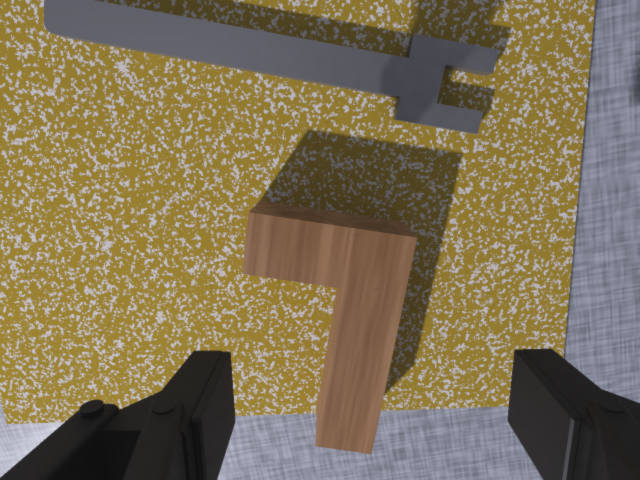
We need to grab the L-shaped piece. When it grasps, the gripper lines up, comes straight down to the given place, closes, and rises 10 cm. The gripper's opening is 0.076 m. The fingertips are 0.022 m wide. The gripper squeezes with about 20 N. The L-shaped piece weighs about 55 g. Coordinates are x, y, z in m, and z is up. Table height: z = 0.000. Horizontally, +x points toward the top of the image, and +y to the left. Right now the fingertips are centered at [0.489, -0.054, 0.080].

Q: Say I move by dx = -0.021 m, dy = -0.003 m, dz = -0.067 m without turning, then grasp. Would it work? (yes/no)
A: yes
